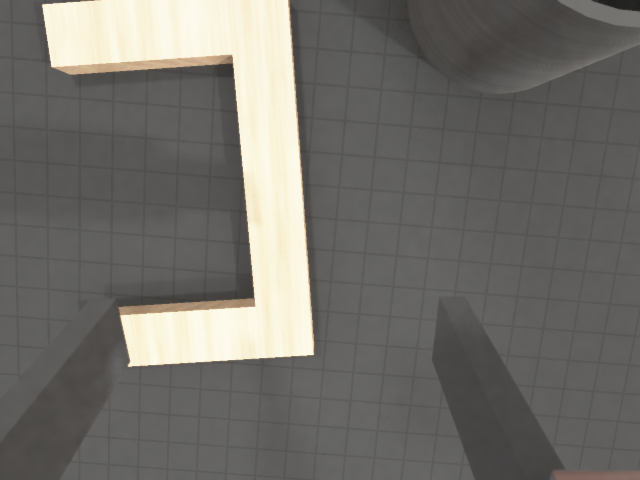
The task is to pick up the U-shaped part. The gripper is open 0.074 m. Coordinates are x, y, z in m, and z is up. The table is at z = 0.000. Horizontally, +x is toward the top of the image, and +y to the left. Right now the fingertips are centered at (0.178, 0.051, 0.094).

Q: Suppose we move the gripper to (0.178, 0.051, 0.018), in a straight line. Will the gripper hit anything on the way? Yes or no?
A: No

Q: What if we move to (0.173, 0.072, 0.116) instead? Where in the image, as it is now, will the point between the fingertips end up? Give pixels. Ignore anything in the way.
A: (161, 393)

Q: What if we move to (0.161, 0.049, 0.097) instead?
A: (287, 401)

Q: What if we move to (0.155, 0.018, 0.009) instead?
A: (374, 312)
